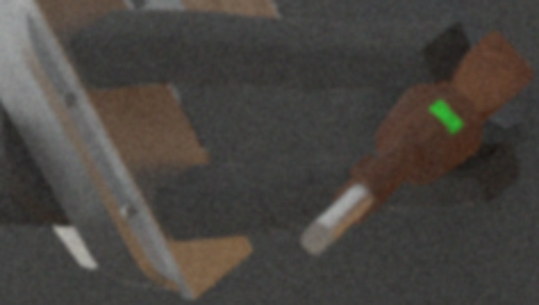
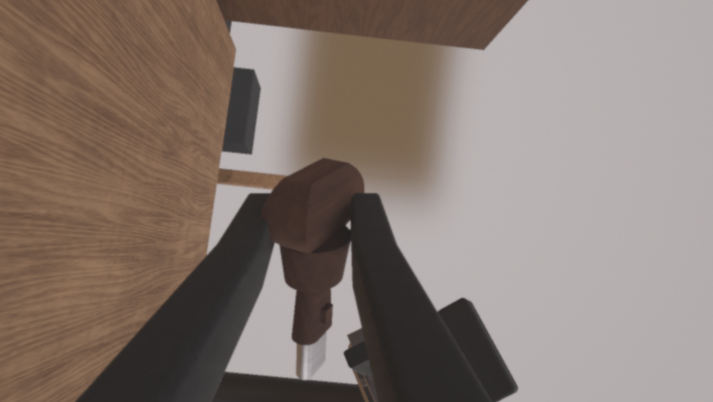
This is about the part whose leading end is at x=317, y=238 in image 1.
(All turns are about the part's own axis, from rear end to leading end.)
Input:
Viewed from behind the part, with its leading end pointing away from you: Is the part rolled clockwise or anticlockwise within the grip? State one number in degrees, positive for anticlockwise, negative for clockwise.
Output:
-27

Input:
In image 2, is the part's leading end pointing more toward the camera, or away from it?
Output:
Away
